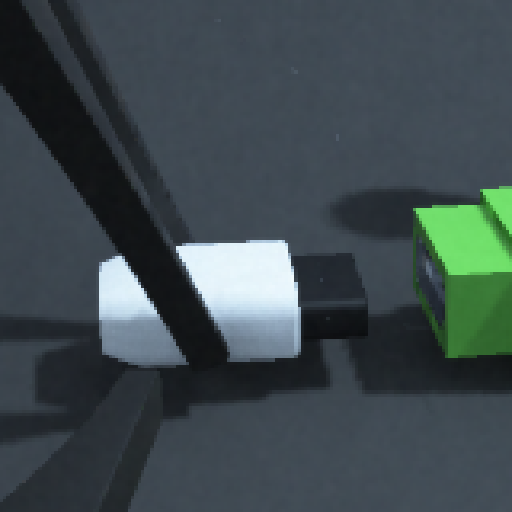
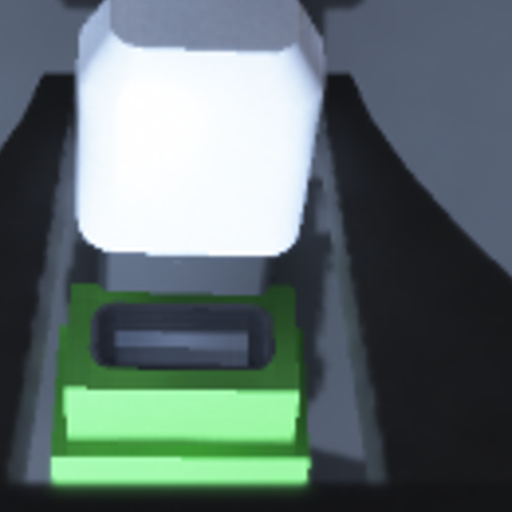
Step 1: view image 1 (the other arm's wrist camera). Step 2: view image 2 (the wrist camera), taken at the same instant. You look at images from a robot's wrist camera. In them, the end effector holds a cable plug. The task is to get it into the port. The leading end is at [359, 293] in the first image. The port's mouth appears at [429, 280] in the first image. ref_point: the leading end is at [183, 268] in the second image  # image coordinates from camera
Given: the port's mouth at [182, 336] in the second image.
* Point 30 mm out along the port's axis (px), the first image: [249, 293]
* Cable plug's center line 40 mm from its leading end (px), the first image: [112, 308]
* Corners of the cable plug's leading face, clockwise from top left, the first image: [351, 249], [368, 300], [368, 340], [351, 287]
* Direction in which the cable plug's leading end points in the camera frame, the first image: [0.98, -0.06, 0.18]
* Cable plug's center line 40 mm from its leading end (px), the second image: [204, 25]
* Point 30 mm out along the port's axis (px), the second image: [187, 178]
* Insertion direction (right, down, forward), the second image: [-0.02, 0.69, 0.72]
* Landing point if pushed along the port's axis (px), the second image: [181, 325]
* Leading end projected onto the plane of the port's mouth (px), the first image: [429, 288]

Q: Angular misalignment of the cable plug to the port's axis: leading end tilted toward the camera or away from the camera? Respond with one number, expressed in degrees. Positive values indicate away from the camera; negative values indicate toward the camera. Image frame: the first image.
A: -2

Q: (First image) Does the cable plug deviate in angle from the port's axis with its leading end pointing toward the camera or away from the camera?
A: Toward

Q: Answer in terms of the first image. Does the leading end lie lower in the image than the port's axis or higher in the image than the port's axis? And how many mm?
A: Lower, 1.3 mm

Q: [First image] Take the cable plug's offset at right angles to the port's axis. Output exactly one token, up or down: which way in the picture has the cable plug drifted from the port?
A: down

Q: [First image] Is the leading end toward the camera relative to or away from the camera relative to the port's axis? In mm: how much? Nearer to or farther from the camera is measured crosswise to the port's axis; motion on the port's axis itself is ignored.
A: Away, 0.6 mm

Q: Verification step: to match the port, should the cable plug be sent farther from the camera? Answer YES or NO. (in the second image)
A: NO
